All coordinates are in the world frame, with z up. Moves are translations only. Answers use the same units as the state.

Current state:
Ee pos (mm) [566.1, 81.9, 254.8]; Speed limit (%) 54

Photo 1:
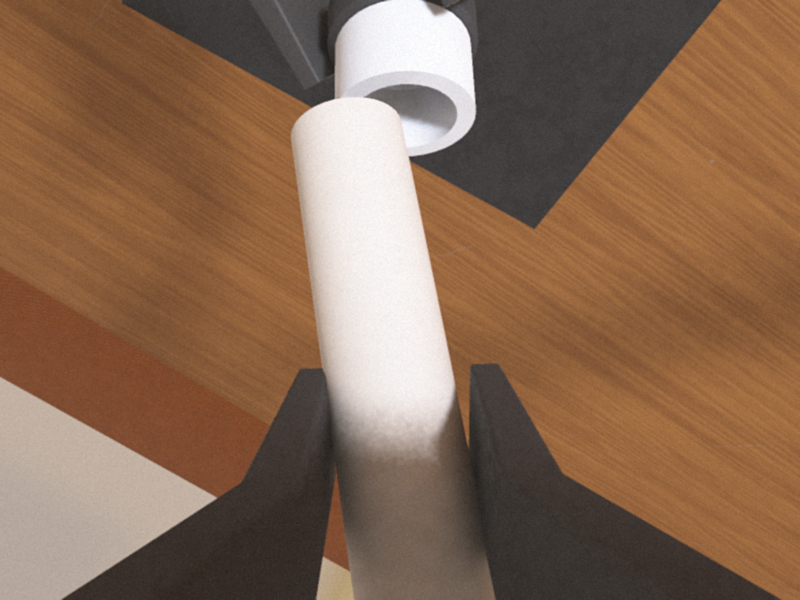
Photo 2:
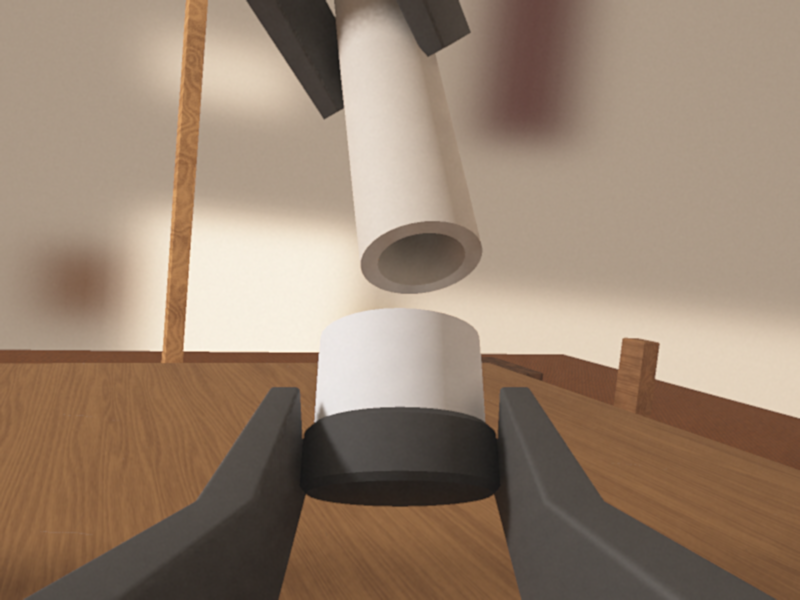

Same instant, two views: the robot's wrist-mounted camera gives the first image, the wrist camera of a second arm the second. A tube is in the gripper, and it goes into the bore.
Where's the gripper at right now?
[566.1, 81.9, 254.8]

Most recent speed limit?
54%
